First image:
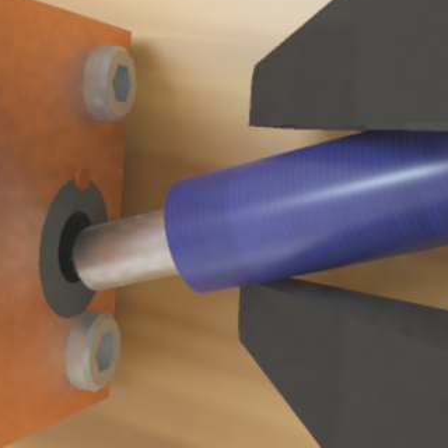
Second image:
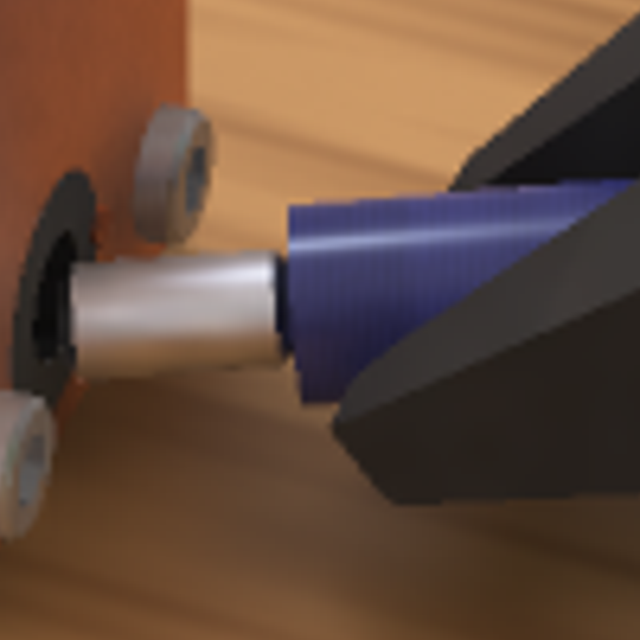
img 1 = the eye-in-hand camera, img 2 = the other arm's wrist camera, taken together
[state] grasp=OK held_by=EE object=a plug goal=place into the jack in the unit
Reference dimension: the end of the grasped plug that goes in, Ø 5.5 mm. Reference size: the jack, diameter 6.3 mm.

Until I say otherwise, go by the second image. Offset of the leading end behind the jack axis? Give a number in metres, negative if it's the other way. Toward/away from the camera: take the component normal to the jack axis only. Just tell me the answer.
-0.001

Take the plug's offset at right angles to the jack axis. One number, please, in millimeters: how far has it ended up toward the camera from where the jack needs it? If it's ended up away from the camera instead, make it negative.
+1 mm

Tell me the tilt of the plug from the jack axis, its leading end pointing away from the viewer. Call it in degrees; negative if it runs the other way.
-10

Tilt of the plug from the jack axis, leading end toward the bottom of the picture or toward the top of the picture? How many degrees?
15° down
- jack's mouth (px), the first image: x=76, y=246
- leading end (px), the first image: x=85, y=260
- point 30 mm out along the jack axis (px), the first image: x=433, y=286
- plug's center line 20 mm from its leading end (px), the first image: x=296, y=212
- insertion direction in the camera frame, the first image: [-0.91, -0.04, 0.42]
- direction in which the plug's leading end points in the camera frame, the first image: [-0.84, 0.26, 0.48]
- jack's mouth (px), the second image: x=54, y=297
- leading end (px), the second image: x=61, y=323
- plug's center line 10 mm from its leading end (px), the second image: x=274, y=307
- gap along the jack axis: 0.001 m
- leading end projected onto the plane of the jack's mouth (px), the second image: x=46, y=320
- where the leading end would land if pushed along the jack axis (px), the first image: x=78, y=259

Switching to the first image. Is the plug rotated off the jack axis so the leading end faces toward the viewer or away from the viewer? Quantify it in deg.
8° away
